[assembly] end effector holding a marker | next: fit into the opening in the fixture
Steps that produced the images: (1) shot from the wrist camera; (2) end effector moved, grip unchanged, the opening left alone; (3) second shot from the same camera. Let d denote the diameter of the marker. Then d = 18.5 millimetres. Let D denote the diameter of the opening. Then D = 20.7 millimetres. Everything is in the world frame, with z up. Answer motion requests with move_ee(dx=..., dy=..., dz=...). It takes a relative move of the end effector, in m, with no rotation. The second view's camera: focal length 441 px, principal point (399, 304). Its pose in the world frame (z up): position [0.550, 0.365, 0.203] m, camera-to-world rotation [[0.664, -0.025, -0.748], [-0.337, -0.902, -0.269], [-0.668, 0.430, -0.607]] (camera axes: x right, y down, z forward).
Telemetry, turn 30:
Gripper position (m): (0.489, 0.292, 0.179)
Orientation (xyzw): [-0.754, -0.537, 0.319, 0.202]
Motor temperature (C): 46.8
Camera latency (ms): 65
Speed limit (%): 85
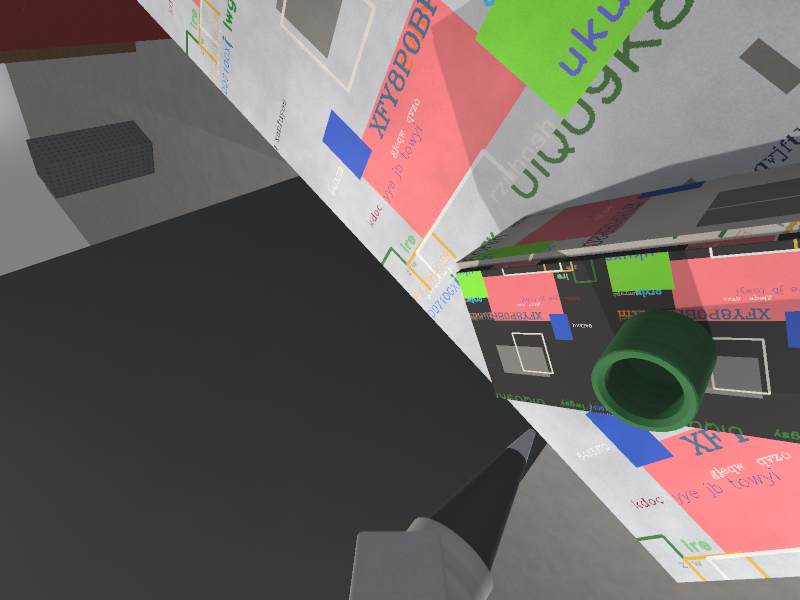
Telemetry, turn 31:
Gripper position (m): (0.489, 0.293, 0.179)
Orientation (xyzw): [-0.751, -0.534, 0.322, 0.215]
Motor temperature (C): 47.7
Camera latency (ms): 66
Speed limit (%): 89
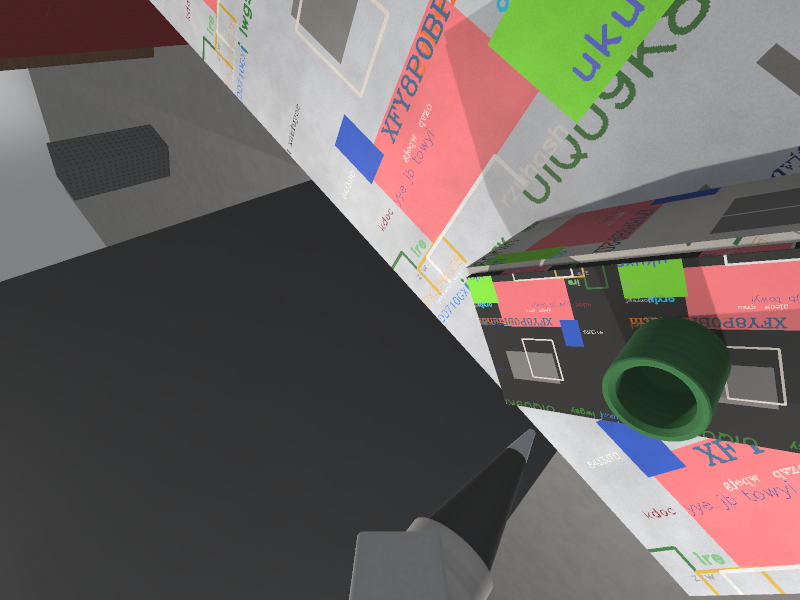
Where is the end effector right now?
(0.489, 0.293, 0.179)
